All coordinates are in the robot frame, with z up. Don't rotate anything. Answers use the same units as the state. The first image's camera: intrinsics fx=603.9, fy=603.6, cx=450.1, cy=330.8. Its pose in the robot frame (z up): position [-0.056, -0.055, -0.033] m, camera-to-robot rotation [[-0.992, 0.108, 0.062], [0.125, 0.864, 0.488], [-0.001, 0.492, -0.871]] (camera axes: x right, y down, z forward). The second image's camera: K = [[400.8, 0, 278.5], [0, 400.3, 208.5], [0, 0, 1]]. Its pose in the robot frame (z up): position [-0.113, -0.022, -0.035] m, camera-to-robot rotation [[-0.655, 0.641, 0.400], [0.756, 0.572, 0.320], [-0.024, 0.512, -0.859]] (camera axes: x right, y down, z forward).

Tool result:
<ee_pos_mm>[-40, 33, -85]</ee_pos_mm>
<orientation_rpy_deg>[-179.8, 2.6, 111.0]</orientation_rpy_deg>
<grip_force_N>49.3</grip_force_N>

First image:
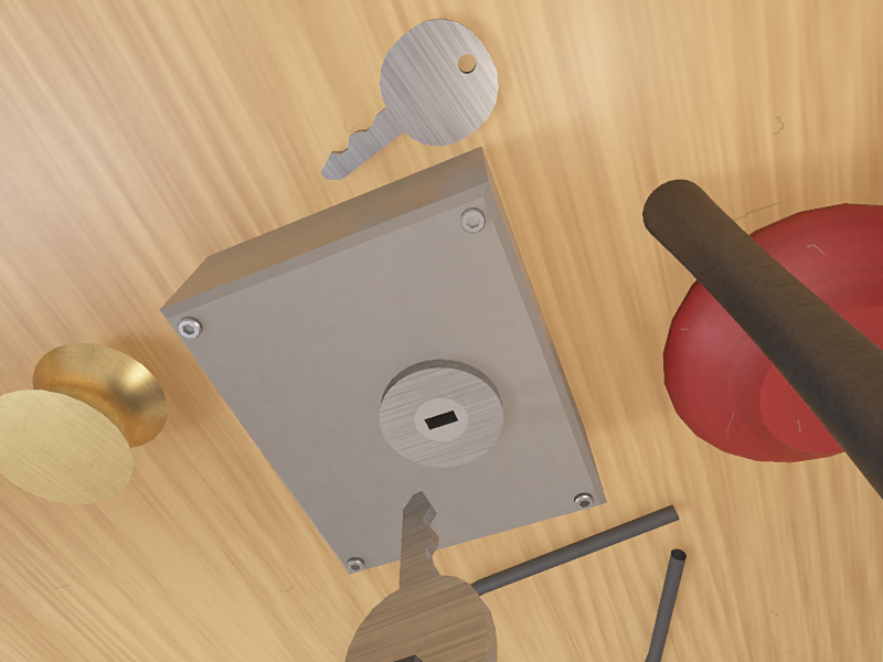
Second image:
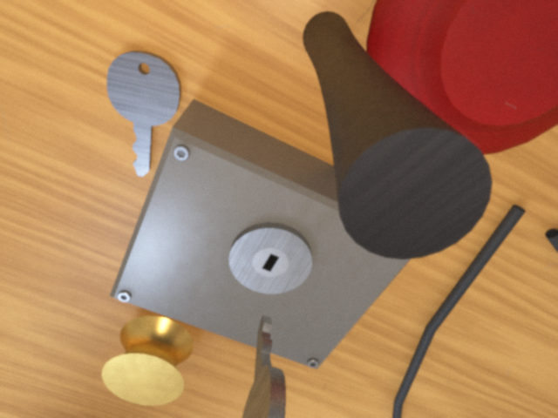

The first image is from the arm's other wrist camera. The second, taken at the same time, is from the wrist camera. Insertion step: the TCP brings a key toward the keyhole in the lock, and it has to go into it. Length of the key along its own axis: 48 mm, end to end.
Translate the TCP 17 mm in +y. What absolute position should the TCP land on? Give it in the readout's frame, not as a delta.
[-40, 50, -85]
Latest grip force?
49.3 N
